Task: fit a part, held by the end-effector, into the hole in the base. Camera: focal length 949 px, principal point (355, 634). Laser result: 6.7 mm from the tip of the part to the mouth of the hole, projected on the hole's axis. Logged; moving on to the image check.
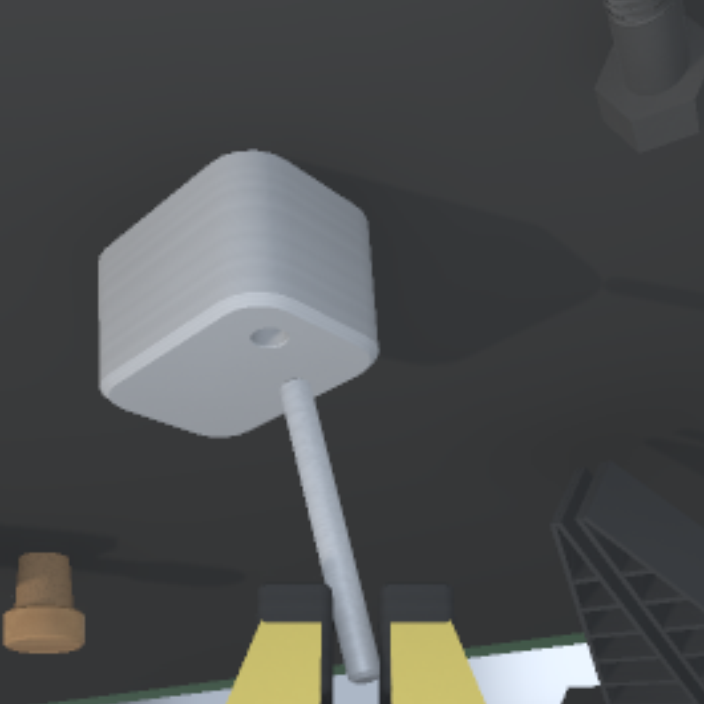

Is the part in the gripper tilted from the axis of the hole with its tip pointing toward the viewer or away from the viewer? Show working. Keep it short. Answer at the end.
If it were straight, the part would be seen about 63° from end-on
It's seen about 57° from end-on
Its tail end leans 63 - 57 = 6° toward the viewer, so its tip points away from the viewer
Final answer: away
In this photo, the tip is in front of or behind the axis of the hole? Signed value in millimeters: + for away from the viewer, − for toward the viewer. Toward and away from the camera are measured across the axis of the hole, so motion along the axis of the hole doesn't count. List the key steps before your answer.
Tip at (294, 384), hole at (269, 338)
Gap along the axis ≈ 6.7 mm
Pushed straight in, it lands at (291, 341)
Its miss has a component of 3.9 px away from the viewer
Scale that way ≈ 3.65 px/mm
Offset = 3.9 / 3.65 = 1.1 mm
Final answer: 1.1
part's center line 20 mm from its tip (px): (324, 509)
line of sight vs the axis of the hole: 60°
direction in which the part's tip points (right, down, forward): [-0.23, -0.92, 0.31]
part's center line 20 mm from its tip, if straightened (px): (302, 518)
